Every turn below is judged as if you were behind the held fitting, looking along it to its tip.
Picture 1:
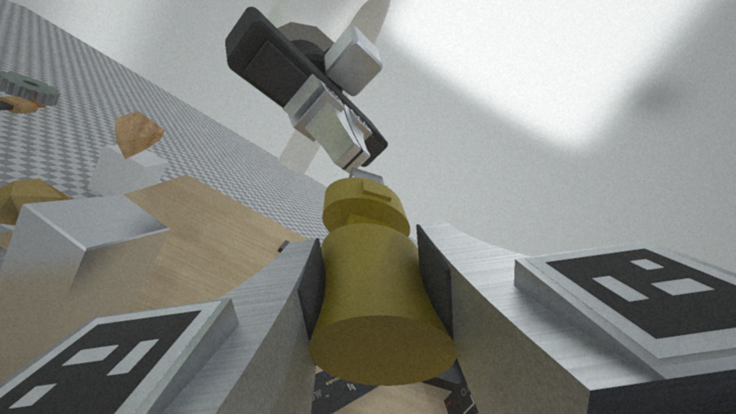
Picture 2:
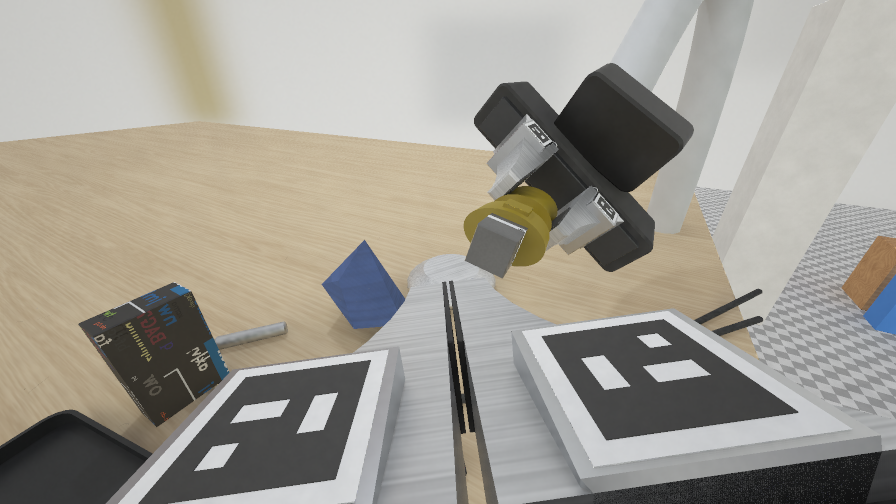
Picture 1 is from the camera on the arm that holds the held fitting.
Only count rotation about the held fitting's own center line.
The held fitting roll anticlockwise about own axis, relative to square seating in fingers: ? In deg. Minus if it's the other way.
-26
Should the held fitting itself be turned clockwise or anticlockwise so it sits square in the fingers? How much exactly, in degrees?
anticlockwise, 26°
